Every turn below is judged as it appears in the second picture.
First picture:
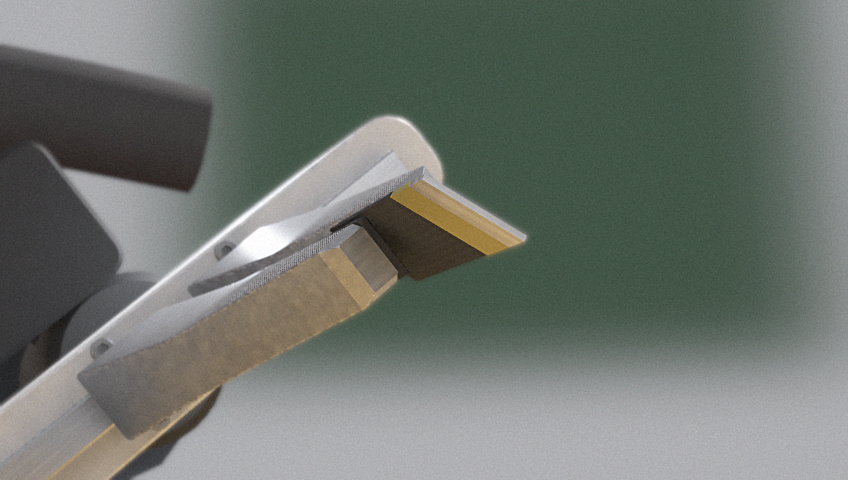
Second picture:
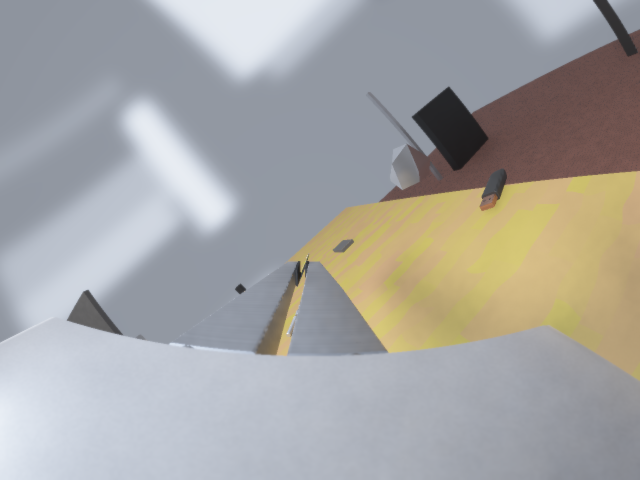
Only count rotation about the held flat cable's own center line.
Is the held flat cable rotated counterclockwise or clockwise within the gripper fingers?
Clockwise

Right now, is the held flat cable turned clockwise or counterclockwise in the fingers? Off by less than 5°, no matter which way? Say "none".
Clockwise
